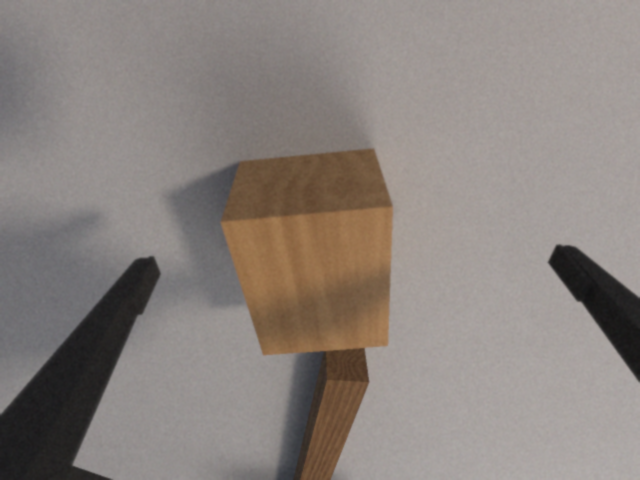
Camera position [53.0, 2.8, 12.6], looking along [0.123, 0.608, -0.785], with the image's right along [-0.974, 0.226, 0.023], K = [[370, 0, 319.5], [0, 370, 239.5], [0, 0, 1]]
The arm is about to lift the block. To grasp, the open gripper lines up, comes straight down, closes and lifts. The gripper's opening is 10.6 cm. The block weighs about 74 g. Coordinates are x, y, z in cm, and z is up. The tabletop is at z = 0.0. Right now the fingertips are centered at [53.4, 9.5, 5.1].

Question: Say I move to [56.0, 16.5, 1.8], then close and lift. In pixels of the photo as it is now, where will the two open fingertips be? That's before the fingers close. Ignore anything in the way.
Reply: [204, 336] and [434, 329]

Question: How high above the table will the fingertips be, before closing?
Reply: 1.8 cm

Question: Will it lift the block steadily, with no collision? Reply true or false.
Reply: false

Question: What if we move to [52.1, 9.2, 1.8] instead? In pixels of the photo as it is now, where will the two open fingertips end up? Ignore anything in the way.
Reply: [221, 182] and [543, 173]

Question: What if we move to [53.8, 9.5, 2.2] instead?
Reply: [174, 207] and [493, 199]

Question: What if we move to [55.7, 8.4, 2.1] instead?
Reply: [106, 191] and [435, 182]

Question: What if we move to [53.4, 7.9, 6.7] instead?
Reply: [94, 260] and [602, 246]

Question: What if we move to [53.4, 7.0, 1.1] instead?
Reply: [159, 122] and [498, 113]
